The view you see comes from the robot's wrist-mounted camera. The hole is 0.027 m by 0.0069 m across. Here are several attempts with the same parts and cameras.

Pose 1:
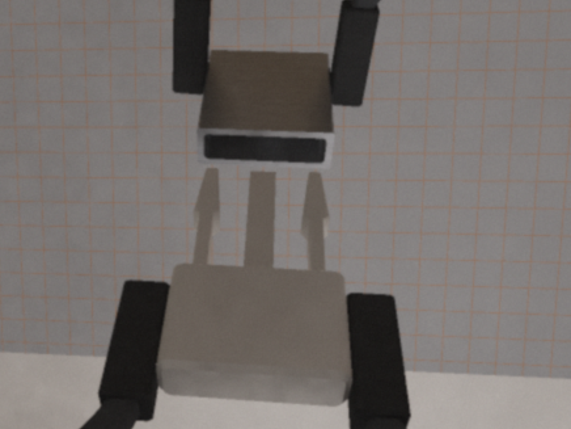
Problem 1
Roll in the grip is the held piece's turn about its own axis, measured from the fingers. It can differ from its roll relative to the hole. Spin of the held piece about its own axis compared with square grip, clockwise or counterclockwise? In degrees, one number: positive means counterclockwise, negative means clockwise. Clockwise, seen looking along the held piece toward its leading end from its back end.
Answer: 0
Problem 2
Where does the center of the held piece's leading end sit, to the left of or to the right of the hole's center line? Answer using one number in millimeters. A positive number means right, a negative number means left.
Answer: 0
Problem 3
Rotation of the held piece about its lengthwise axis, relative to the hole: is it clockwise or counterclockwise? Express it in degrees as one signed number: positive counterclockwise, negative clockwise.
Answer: 0
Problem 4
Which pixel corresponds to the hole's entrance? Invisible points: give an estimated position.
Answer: (264, 148)
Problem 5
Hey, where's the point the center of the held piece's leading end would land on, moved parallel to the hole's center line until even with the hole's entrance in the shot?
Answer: (264, 148)
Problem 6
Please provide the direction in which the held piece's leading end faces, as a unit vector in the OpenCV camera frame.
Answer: [0.10, -0.69, 0.72]

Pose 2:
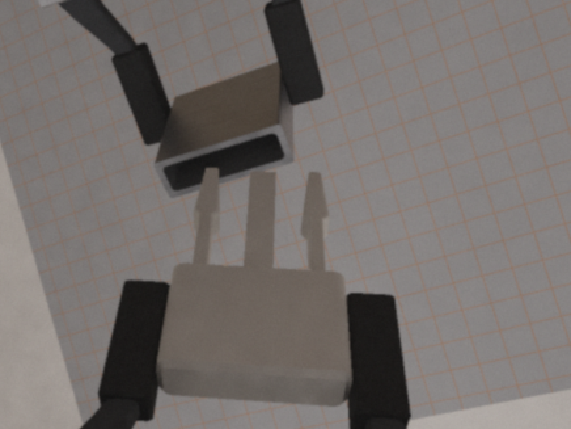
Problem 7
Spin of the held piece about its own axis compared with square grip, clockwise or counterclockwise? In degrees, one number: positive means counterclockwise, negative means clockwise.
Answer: 0
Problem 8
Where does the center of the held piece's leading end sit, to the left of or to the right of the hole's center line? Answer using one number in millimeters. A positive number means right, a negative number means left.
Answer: 9
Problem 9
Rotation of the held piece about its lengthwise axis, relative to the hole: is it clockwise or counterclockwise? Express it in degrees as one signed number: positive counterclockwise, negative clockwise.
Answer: -22
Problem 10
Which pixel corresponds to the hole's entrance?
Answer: (222, 163)
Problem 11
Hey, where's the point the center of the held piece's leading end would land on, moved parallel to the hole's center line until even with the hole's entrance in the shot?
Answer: (263, 162)
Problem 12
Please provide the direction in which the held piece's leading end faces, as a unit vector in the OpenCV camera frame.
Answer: [0.10, -0.69, 0.72]

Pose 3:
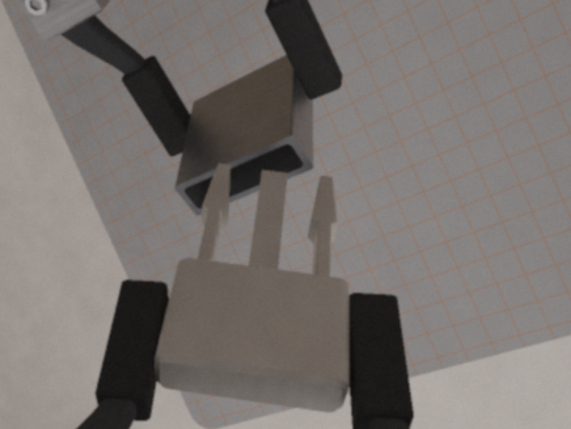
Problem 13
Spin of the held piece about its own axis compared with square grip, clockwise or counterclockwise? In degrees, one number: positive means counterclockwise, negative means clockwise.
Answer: -3
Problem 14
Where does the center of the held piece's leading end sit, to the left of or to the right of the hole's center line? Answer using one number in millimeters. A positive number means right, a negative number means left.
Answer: 7
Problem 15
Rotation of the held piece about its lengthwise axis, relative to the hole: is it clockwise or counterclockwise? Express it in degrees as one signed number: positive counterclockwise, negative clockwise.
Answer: -35
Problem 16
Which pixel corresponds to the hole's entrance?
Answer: (241, 178)
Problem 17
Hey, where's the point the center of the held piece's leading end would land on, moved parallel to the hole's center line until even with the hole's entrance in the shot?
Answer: (274, 169)
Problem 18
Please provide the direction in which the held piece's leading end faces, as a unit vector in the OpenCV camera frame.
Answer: [0.15, -0.69, 0.71]

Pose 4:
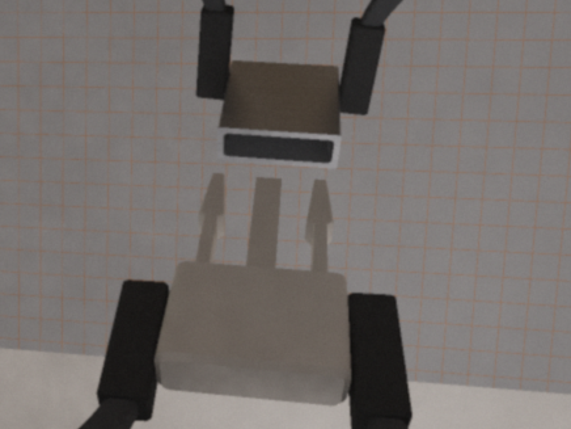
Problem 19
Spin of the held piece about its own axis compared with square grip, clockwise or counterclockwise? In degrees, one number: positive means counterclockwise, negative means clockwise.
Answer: 0
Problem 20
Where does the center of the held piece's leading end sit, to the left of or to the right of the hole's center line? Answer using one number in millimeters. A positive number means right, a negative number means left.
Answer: -1
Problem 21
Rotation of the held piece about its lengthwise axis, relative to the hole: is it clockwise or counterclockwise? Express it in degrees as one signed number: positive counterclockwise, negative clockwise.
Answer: 1
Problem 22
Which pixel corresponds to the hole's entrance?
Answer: (277, 148)
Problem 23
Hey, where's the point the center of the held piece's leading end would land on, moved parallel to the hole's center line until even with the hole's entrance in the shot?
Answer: (274, 121)
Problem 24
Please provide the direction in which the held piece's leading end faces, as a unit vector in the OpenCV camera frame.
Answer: [0.13, -0.65, 0.75]

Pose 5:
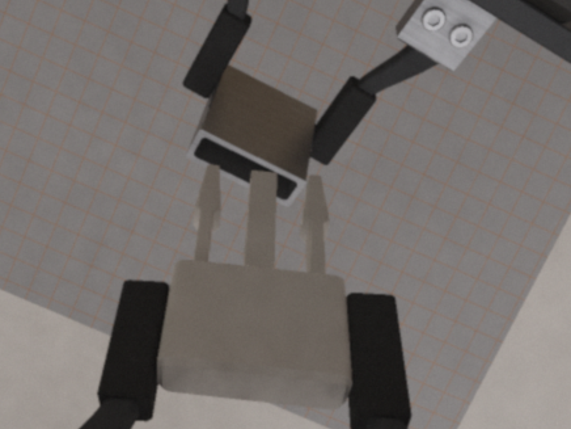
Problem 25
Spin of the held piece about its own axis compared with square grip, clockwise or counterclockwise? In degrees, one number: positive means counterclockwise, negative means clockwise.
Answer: -4
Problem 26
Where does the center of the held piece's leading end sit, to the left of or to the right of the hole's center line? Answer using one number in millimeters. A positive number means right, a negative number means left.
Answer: 4
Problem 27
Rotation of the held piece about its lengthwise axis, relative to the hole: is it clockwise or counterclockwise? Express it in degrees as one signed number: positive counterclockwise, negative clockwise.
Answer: 20
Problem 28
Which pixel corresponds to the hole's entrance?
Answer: (245, 169)
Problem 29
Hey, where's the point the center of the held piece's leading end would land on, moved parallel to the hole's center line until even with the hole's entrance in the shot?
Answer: (277, 119)
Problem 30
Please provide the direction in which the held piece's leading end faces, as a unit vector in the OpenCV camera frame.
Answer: [0.10, -0.69, 0.72]

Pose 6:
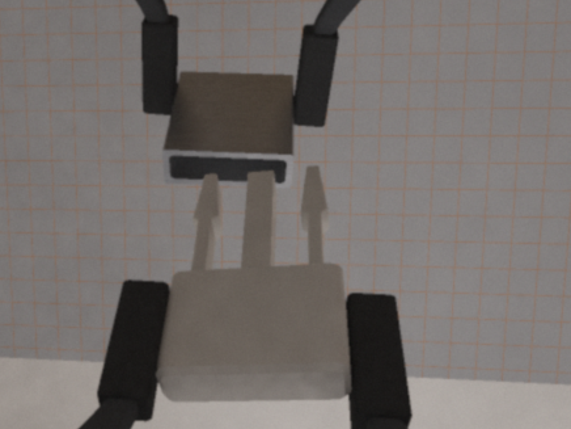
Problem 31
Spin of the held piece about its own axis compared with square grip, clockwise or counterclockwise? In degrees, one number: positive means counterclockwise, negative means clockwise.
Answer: 9
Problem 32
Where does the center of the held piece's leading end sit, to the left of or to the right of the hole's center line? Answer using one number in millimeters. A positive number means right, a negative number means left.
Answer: 8
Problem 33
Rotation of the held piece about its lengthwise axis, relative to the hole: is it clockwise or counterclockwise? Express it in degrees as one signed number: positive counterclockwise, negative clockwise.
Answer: 9
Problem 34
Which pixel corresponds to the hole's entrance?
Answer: (227, 169)
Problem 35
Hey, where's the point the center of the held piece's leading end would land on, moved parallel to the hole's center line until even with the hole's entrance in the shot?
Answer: (264, 145)
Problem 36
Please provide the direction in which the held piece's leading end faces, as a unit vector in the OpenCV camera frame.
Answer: [0.10, -0.69, 0.72]

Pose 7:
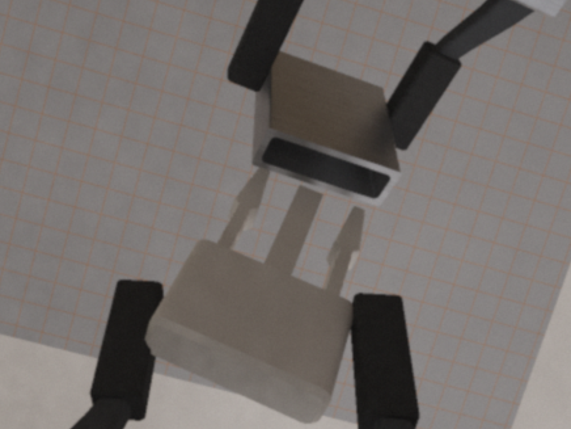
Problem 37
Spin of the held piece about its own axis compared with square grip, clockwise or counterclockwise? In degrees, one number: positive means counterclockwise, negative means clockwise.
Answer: -14
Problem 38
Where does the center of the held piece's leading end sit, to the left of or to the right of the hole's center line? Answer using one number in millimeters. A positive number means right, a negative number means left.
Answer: -4
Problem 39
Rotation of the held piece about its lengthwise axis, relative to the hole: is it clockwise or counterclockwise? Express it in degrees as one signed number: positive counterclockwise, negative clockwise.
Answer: 6
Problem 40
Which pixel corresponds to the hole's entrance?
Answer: (326, 168)
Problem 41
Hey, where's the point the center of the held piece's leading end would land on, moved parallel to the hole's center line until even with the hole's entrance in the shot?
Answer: (306, 189)
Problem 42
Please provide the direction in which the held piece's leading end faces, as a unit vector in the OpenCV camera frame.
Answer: [0.34, -0.58, 0.74]

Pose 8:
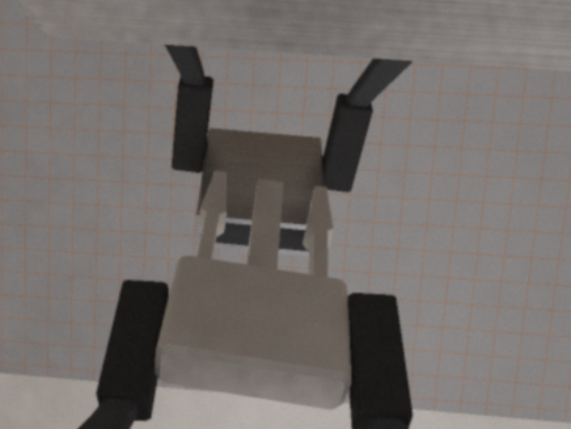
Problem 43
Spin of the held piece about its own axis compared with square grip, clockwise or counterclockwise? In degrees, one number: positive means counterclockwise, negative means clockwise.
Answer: -6
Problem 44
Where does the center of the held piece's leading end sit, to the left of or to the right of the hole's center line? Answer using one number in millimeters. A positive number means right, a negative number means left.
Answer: 2
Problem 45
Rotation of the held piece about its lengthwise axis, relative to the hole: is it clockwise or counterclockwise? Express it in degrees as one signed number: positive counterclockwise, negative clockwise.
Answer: -3
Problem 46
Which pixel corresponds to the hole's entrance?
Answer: (258, 236)
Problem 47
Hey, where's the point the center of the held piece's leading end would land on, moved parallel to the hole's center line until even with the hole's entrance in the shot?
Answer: (269, 180)
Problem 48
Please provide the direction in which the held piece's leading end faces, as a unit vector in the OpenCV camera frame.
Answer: [0.13, -0.63, 0.76]
